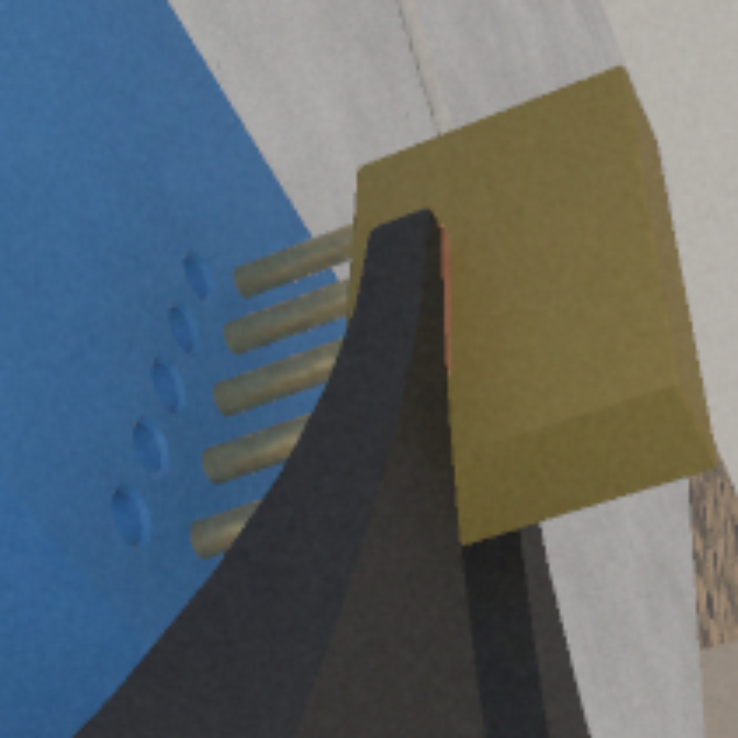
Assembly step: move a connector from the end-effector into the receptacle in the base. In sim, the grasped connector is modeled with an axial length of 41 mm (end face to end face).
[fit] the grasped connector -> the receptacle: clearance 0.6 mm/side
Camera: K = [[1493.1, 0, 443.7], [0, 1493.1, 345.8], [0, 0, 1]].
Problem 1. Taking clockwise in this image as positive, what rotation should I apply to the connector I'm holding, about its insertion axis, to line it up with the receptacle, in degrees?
+4.4°
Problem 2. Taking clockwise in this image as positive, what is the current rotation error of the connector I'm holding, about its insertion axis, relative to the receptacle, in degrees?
-4.4°
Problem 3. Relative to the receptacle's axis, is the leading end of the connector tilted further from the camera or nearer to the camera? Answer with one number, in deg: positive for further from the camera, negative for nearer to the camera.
0.0
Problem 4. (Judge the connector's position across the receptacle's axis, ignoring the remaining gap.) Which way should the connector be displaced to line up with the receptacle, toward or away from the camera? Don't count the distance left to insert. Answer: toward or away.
toward
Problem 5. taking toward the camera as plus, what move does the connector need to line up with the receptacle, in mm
+3.4 mm
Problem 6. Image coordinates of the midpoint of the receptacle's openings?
[169, 385]
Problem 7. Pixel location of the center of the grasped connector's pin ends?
[222, 400]
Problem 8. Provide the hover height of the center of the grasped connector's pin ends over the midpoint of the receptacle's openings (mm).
2.7 mm
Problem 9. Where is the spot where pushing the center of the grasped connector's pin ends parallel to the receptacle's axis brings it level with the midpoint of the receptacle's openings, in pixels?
[196, 409]
